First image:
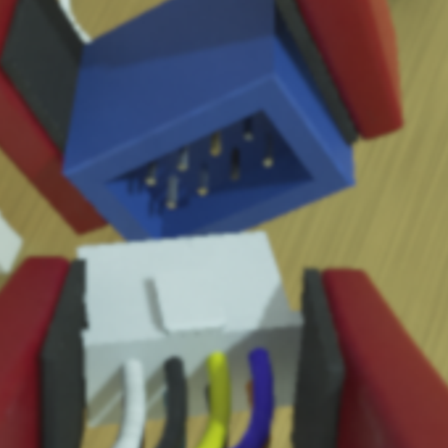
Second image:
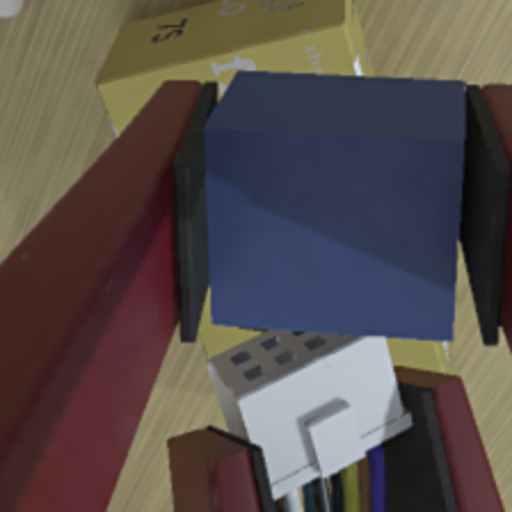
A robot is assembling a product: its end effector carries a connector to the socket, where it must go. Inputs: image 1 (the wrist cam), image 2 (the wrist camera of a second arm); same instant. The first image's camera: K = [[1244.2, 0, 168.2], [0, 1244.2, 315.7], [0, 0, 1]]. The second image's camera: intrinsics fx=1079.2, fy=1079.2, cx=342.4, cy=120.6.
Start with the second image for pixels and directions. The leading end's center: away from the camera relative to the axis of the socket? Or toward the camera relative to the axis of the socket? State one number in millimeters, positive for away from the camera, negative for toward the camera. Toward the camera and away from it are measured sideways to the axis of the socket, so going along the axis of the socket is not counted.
+3.6
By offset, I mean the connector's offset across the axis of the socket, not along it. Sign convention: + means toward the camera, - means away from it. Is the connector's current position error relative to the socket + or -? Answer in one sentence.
The error is -.
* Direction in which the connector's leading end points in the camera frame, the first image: [-0.15, -0.67, 0.73]
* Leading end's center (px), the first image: (170, 277)
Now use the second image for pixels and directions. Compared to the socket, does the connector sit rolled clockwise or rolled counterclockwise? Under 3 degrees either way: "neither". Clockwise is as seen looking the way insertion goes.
Clockwise
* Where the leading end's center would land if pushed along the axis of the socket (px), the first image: (175, 217)
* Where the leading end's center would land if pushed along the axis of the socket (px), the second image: (292, 277)
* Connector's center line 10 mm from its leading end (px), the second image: (311, 408)
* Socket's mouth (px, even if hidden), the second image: (340, 293)
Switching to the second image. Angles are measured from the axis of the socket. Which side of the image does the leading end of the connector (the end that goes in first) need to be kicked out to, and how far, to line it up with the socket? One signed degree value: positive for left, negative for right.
-13°
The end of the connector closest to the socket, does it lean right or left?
It leans left.
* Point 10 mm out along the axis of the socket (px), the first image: (205, 246)
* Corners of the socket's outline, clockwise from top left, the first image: (102, 183), (262, 108), (315, 179), (159, 246)
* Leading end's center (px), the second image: (293, 343)
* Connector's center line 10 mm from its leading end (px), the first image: (185, 340)
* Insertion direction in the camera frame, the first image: [0.05, -0.75, 0.66]
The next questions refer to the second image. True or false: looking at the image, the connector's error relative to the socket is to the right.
False
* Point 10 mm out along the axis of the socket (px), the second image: (339, 364)
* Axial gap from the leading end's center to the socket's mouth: 9.3 mm
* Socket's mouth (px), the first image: (208, 181)
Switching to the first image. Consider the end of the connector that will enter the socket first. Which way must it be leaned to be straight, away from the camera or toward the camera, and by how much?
Toward the camera, 6°
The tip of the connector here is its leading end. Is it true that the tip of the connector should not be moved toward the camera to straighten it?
No
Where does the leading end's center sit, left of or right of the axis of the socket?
Left
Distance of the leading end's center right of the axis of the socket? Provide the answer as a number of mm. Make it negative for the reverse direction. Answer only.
-3.4
